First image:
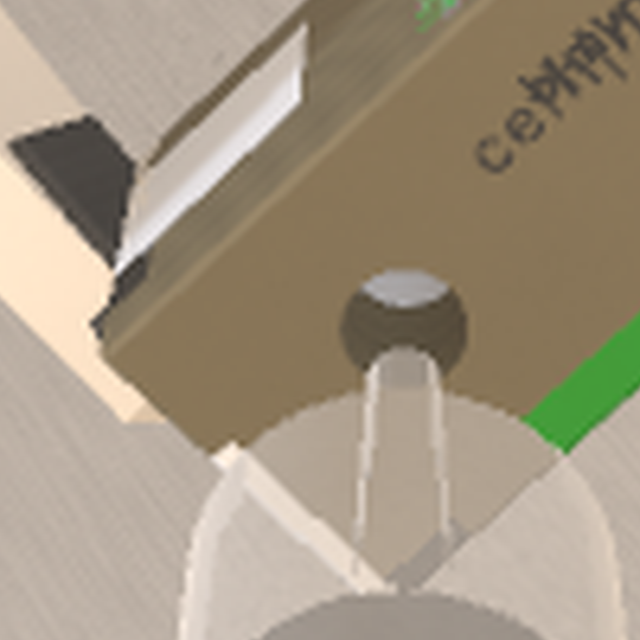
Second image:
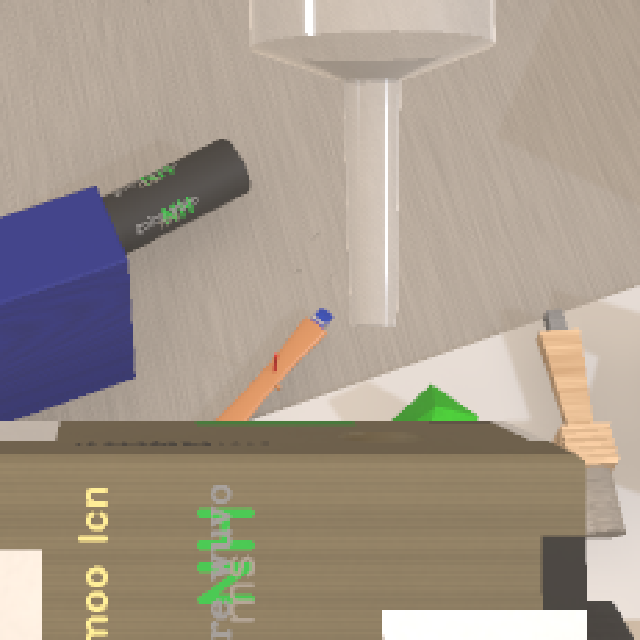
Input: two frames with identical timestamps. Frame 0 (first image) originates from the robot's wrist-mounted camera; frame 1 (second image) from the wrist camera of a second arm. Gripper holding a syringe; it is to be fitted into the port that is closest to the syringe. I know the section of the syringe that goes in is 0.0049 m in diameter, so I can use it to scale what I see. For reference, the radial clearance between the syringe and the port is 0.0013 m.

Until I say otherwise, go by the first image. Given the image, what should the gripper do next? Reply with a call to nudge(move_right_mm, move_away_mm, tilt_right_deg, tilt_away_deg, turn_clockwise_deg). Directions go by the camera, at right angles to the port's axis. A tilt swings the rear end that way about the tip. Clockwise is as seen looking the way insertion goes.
nudge(0.0, 1.2, 0, 0, 0)
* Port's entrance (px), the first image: x=404, y=329
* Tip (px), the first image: x=403, y=380
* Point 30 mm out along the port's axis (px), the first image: x=401, y=569
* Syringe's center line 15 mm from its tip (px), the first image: x=403, y=501
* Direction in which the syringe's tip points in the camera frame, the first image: [0.01, -0.28, 0.96]
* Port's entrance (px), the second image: x=382, y=436
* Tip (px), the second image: x=373, y=325
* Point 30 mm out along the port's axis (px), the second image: x=379, y=94
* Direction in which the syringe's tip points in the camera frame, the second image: [0.00, 1.00, -0.05]
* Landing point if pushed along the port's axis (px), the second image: x=374, y=438
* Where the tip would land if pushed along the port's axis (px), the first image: x=404, y=310
